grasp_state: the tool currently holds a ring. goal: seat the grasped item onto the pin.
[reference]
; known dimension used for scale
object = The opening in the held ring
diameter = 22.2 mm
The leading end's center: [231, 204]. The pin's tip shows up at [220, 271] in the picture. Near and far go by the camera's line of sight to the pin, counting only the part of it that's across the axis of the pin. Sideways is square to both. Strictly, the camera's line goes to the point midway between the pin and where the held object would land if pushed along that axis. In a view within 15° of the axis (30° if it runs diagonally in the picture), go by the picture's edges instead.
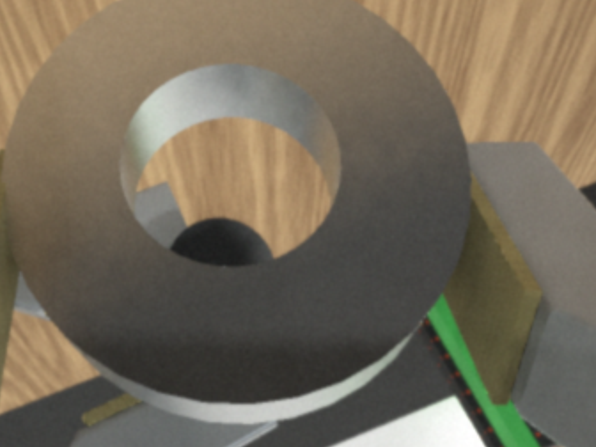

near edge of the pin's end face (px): [203, 324]
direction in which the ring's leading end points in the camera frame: [0.11, 0.49, 0.87]
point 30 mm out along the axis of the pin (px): [249, 190]
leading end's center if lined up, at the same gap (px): [228, 249]
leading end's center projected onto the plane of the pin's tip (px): [223, 229]
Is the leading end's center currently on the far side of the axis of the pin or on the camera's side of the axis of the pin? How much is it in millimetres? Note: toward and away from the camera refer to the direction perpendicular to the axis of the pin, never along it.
far side, 5.1 mm
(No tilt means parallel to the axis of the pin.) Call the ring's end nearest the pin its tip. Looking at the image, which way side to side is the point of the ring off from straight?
Right
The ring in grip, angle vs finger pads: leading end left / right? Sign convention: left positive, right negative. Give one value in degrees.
-7
